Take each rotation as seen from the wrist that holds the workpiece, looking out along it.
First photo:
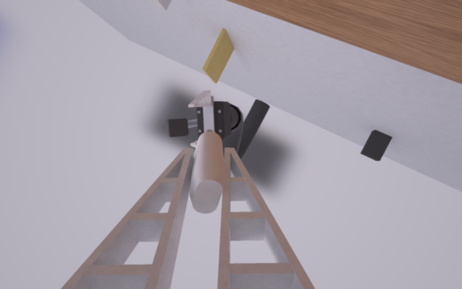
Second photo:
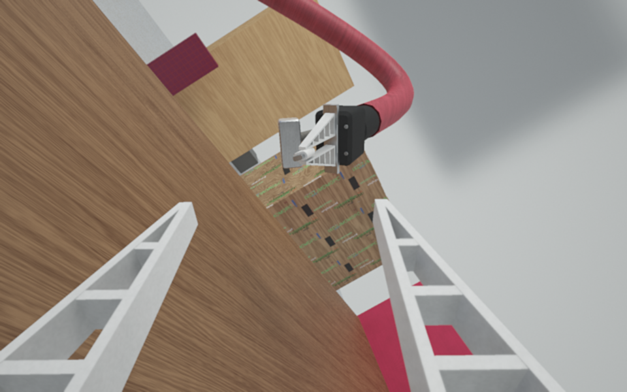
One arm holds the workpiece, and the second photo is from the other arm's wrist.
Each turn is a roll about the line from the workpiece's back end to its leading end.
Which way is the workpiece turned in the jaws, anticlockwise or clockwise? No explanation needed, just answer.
clockwise
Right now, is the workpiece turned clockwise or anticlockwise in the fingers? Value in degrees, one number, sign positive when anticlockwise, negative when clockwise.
-18
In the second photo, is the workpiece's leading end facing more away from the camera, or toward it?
toward
